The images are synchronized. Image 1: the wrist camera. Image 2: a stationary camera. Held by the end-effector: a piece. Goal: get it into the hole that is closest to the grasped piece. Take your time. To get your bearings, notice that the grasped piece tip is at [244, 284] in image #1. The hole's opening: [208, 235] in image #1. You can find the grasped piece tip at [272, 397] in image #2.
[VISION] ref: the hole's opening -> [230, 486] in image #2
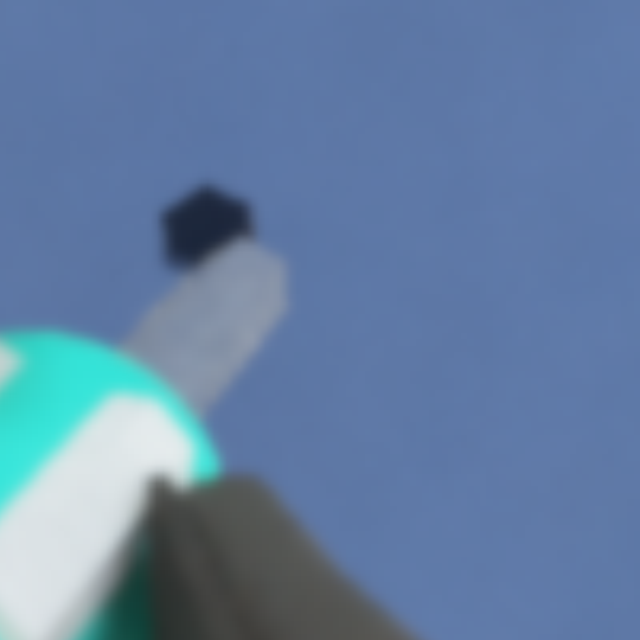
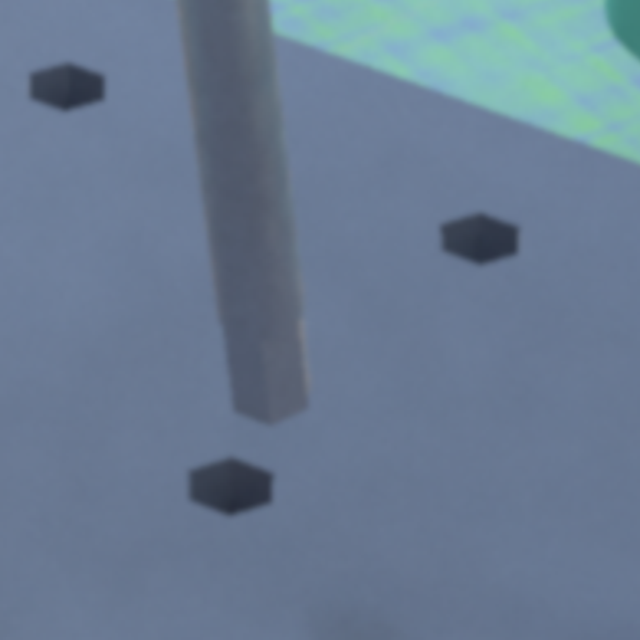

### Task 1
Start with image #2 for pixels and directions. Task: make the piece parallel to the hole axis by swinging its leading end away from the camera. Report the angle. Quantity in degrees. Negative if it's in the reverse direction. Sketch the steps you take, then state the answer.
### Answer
If it were straight, the piece would be seen about 53° from end-on
It's seen about 42° from end-on
Its back end leans 53 - 42 = 11° closer to the camera, so its leading end points farther from the camera
Answer: -11
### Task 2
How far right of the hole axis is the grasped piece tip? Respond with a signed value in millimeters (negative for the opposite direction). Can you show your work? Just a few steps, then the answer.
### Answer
Leading end at [272, 397], hole at [230, 486]
Gap along the axis ≈ 8.3 mm
Pushed straight in, it lands at [268, 482]
Its miss has a component of 37.7 px right
Scale that way ≈ 12.83 px/mm
Offset = 37.7 / 12.83 = 2.9 mm
Answer: 2.9
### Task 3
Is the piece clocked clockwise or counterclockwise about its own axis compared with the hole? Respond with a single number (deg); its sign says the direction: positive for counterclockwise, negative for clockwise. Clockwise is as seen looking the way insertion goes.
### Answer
0
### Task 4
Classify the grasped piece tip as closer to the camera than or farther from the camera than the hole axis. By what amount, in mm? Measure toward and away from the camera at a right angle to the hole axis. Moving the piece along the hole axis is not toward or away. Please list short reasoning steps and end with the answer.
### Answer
Leading end at [272, 397], hole at [230, 486]
Gap along the axis ≈ 8.3 mm
Pushed straight in, it lands at [268, 482]
Its miss has a component of 5.2 px farther from the camera
Scale that way ≈ 7.89 px/mm
Offset = 5.2 / 7.89 = 0.7 mm
Answer: 0.7 mm farther
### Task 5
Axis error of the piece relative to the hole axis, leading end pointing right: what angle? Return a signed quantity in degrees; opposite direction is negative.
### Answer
6
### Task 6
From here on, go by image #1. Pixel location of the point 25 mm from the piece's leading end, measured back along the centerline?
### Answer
[178, 359]
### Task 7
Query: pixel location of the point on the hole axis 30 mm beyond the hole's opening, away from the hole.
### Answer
[229, 313]
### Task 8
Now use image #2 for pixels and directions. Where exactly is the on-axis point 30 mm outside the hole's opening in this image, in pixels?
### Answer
[241, 170]
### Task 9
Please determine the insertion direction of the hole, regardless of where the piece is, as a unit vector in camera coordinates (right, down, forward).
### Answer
[-0.03, 0.81, 0.58]
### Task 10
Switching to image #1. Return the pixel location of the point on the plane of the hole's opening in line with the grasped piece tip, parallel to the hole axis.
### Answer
[238, 264]
